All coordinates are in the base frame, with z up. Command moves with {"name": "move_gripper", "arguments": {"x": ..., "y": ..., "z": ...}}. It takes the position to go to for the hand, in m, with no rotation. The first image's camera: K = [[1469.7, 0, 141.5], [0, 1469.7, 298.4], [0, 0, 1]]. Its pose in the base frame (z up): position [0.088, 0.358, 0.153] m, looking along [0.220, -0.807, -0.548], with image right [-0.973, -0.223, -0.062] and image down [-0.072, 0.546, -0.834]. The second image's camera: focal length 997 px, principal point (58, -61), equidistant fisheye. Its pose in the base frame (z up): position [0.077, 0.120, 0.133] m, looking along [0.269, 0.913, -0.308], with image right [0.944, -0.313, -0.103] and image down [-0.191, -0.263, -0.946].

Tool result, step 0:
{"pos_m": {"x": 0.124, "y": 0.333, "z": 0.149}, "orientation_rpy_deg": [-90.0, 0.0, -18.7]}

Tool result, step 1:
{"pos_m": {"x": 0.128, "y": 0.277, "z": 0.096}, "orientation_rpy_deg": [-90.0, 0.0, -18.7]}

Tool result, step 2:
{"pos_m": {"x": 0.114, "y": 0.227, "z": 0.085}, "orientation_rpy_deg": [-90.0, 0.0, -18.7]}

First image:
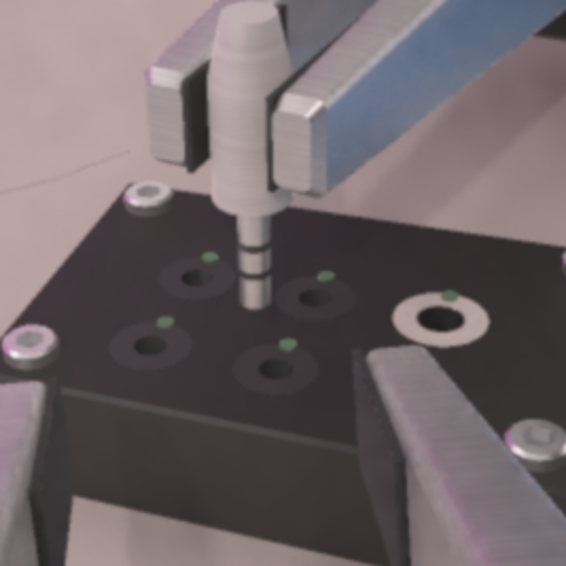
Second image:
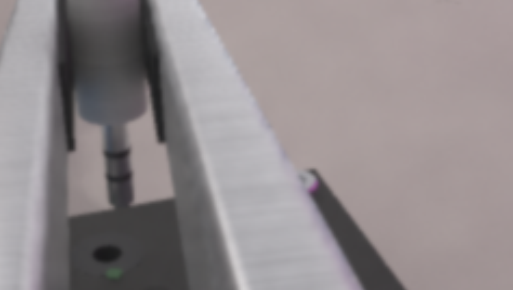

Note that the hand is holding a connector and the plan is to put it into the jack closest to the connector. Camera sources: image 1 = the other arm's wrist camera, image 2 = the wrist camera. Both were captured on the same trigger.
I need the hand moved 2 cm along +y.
{"name": "move_gripper", "arguments": {"x": 0.114, "y": 0.247, "z": 0.085}}
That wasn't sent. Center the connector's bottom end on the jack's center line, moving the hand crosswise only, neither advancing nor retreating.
{"name": "move_gripper", "arguments": {"x": 0.112, "y": 0.228, "z": 0.085}}
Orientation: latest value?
[-90.0, 0.0, -18.7]
